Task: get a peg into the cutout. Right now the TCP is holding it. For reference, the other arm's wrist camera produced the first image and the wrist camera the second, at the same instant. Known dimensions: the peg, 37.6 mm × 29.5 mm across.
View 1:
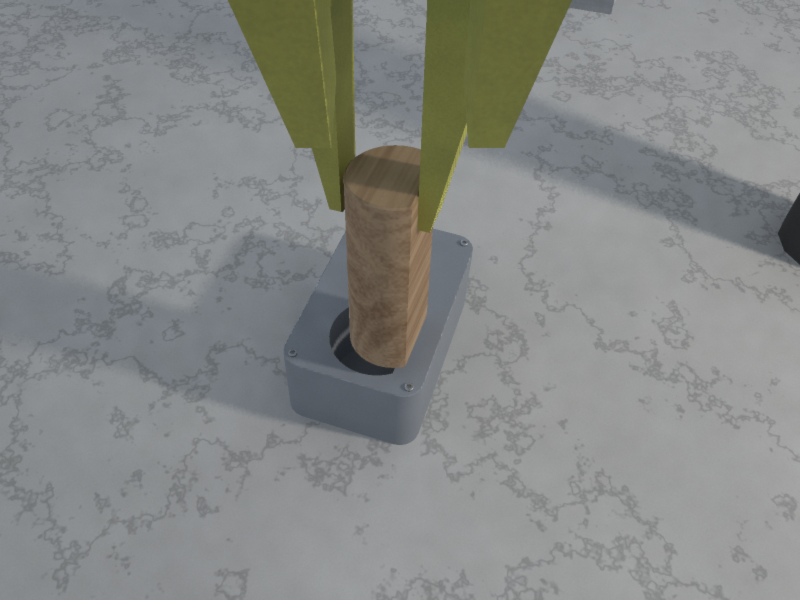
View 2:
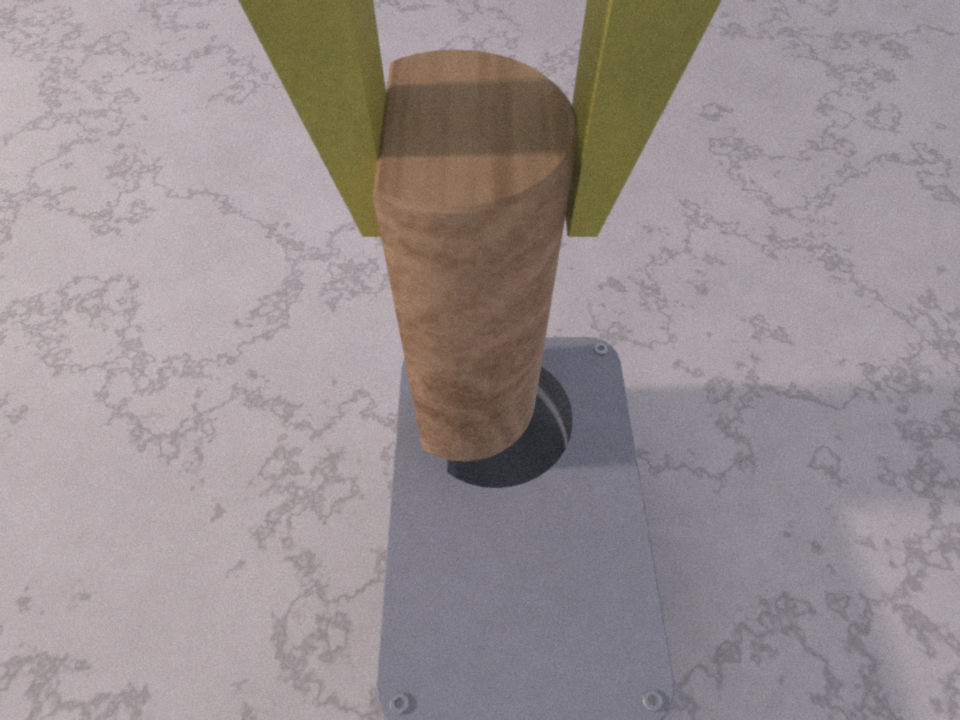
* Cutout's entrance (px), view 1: (376, 336)
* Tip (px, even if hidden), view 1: (392, 335)
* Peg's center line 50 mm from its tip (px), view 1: (394, 251)
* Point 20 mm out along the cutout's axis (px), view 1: (377, 308)
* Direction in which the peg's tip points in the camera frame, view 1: [-0.02, 0.69, 0.73]
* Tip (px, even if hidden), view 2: (465, 397)
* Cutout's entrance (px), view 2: (495, 416)
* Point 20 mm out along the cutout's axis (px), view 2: (494, 376)
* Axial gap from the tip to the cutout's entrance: 7 mm
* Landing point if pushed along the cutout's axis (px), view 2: (466, 410)
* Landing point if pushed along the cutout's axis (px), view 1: (392, 344)

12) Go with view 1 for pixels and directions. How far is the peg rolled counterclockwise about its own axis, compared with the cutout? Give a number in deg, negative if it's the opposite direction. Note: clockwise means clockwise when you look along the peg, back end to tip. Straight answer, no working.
0

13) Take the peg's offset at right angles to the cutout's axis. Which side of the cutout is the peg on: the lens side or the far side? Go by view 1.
the lens side

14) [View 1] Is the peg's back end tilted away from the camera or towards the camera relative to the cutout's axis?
Away

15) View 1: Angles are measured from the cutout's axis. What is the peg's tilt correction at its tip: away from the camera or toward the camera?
The tip needs 3° away from the camera.

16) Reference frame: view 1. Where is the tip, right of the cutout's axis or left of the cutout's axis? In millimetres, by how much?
Right, 7 mm

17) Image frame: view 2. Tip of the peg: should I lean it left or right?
Right.

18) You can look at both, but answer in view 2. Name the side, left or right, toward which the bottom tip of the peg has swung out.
left

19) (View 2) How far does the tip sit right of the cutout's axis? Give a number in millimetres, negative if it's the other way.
-8
